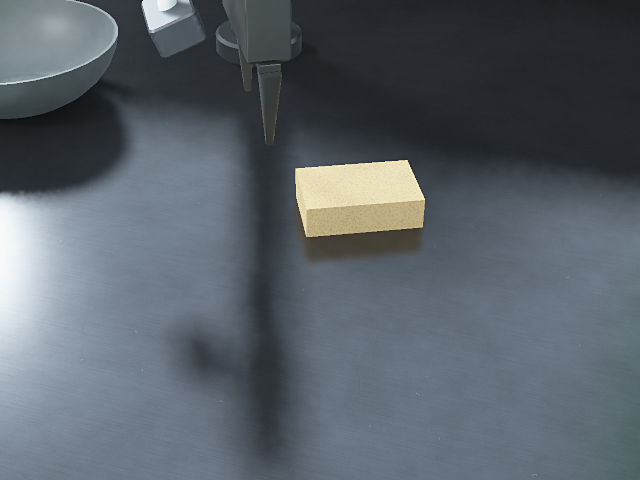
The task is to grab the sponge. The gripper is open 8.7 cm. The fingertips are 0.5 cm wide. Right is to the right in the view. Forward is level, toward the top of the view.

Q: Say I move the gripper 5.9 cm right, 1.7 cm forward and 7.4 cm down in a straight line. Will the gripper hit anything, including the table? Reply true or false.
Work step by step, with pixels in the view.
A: Path of the gripper's tip: (258, 116) to (331, 184)
Height above the table: 6.6 cm to -0.7 cm
After 5.4 cm, a finger hits the sponge at (310, 183).
Answer: true
